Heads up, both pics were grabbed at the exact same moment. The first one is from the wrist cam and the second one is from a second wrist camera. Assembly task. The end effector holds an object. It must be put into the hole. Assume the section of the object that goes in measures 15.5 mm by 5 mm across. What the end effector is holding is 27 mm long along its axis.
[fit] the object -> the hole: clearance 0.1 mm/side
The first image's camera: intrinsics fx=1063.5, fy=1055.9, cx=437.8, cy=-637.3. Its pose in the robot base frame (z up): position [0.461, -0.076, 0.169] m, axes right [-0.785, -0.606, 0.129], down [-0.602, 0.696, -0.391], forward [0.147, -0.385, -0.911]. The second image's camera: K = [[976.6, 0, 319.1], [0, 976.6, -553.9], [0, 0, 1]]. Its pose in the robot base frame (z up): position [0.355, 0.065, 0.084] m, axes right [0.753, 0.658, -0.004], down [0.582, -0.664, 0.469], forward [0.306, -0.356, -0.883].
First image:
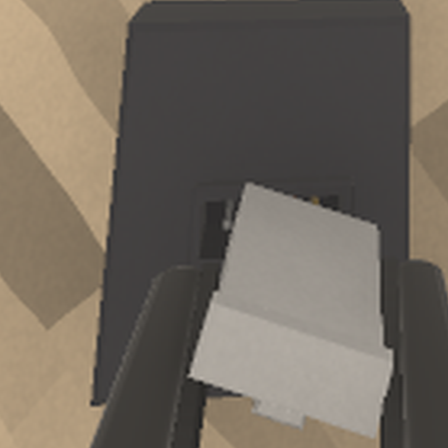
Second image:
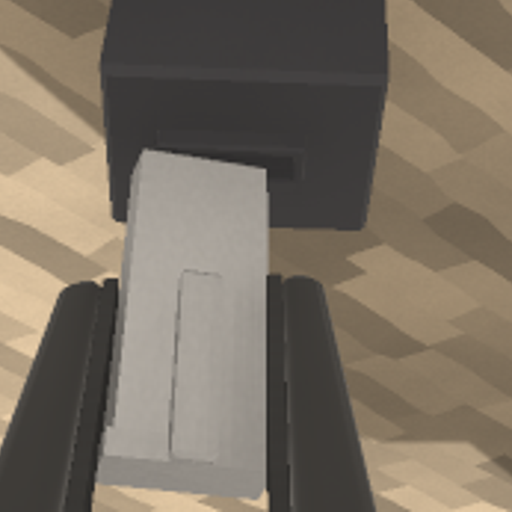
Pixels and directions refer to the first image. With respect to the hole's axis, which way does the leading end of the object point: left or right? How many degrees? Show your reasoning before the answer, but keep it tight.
Leading end at (304, 228)
20 mm back along its center line: (296, 324)
If it were straight, that would be at (307, 302)
The difference has a component of 11.9 px left
At about 10.74 px/mm, that's 11.9 / 10.74 = 1.1 mm
Its back end leans asin(1.1 / 20) = 3° that way, so its leading end points right
=> right, 3°
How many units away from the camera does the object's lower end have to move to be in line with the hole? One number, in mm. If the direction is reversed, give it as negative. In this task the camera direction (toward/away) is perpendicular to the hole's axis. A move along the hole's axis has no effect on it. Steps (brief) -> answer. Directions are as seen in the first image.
The first image: leading end at (304, 228), hole at (271, 227)
The second image: leading end at (199, 169), hole at (230, 166)
Let g be the gap along the axis, d the offset away from the first image's camera, and s the offset to the right in the first image
s ≈ 3.6 mm
In the first image it looks 0.3 mm out along the axis: 0.27 g + 0.96 d - 0.04 s = 0.3
In the second image it looks 0.5 mm out along the axis: 0.9 g - 0.43 d + 0.03 s = 0.5
Solving: g = 0.6 mm, d = 0.3 mm
=> -0.3
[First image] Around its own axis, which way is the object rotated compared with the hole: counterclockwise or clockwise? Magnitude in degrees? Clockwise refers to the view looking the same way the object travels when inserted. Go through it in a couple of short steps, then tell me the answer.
Across its leading end, its midline runs from (239, 206) to (370, 250)
Matched to the hole, that would run from (234, 230) to (374, 226)
So it's rolled about 16° clockwise
=> clockwise, 16°
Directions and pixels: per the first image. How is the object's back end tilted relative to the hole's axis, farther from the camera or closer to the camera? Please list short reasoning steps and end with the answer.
If it were straight, the object would be seen about 16° from end-on
It's seen about 21° from end-on
Its back end leans 21 - 16 = 5° farther from the camera, so its leading end points closer to the camera
=> farther
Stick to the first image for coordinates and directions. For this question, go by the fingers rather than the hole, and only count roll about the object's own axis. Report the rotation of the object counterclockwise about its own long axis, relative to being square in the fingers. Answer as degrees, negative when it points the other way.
-16
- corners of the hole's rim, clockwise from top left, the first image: (202, 201), (343, 195), (341, 252), (198, 259)
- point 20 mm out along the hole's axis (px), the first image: (269, 301)
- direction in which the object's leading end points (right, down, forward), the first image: [-0.08, 0.32, 0.94]
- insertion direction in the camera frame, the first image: [-0.13, 0.39, 0.91]
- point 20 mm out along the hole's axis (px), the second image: (214, 381)
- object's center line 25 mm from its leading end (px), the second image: (184, 443)
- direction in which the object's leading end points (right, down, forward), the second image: [-0.05, -0.40, 0.91]
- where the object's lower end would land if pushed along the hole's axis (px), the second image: (200, 164)
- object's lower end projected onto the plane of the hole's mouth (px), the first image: (304, 226)
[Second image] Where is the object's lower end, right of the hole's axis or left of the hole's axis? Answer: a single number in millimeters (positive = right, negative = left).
-3.7
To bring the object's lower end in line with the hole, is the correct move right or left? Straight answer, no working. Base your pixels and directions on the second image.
right
